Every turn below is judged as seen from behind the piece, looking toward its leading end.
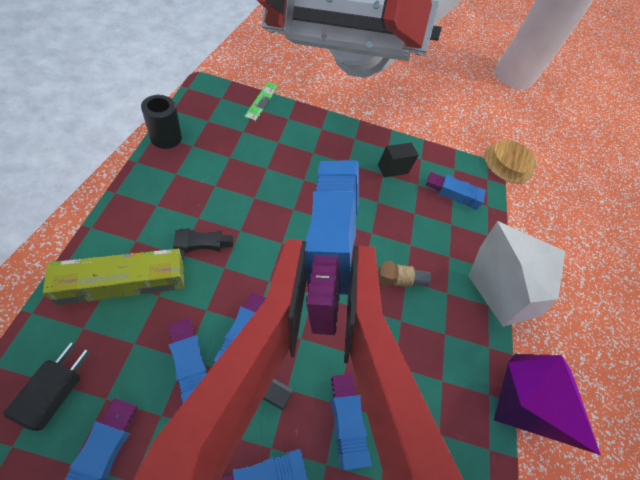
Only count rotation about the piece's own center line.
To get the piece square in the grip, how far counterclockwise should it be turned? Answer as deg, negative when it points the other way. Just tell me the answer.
-6
